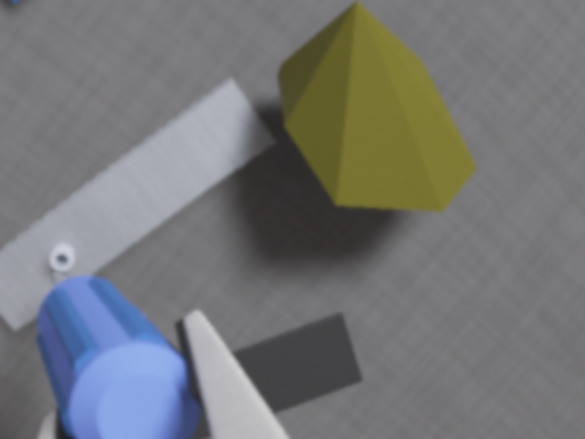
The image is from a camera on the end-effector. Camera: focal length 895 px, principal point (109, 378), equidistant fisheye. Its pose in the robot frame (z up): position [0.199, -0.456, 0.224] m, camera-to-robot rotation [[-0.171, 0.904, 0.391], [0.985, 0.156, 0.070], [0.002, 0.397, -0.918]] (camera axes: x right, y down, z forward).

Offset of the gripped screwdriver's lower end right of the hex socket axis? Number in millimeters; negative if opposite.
-0.3
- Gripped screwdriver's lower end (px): (57, 278)
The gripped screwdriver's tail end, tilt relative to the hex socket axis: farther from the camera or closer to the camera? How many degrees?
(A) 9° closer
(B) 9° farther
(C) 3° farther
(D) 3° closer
A
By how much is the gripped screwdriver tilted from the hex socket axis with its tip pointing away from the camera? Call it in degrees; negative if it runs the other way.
9
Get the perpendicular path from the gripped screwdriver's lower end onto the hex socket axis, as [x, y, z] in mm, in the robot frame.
[-0.5, 0.3, 0.0]
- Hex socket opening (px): (61, 260)
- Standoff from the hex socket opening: 14.0 mm
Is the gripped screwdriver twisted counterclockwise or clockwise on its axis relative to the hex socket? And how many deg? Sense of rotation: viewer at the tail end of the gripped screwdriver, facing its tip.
Unclear from this view: somewhere between 4° clockwise and 32° counterclockwise. I'd look again from closer, or from another side.
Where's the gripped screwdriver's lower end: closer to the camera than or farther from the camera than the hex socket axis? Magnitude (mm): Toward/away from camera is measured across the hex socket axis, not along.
Farther, 0.5 mm
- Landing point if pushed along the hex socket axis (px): (60, 261)
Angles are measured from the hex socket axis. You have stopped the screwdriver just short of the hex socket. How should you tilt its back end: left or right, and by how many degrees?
Left, 7°
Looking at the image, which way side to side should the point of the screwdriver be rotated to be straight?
Right
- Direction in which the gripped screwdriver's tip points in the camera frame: [-0.16, -0.27, 0.95]
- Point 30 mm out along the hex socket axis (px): (54, 298)
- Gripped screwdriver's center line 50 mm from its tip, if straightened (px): (42, 358)
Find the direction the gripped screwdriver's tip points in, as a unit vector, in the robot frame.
[0.15, -0.13, -0.98]
